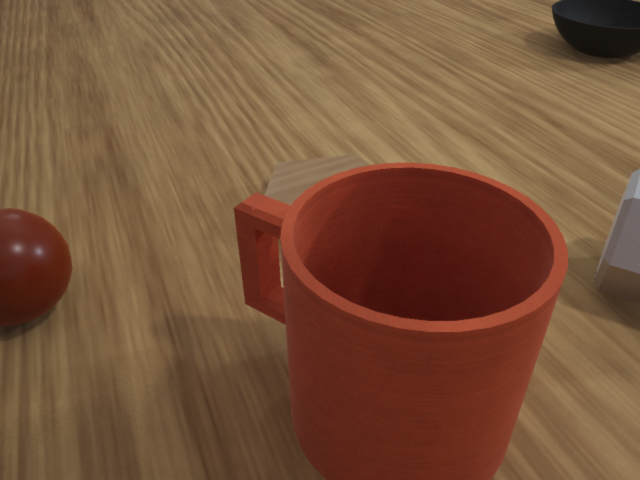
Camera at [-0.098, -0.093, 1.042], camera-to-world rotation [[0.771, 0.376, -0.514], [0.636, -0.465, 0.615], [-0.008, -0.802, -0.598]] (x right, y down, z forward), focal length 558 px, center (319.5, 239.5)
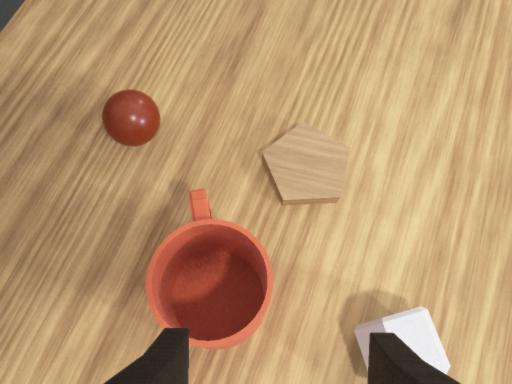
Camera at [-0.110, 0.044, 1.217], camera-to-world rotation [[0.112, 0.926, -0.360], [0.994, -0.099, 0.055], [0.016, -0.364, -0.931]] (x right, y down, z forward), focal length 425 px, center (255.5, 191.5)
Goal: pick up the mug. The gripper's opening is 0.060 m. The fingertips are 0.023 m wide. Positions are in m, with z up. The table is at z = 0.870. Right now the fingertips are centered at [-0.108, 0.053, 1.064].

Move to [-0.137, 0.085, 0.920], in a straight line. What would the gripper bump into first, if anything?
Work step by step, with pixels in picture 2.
Path of the gripper's tip: [278, 363] to [305, 308]
Height above the table: 0.194 m to 0.050 m
After 0.114 m, a finger hits the mug at [246, 333].
Answer: The mug

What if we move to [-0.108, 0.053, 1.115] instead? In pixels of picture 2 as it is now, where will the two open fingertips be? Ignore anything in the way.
[158, 363] and [428, 369]

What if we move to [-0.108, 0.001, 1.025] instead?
[74, 376] and [219, 379]

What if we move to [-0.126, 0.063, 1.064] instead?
[214, 302] and [384, 306]

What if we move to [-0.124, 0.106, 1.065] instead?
[336, 293] and [506, 297]

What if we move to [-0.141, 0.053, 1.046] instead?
[190, 271] and [339, 274]

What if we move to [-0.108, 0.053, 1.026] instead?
[200, 360] and [344, 363]

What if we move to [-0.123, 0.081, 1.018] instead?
[262, 315] and [395, 318]
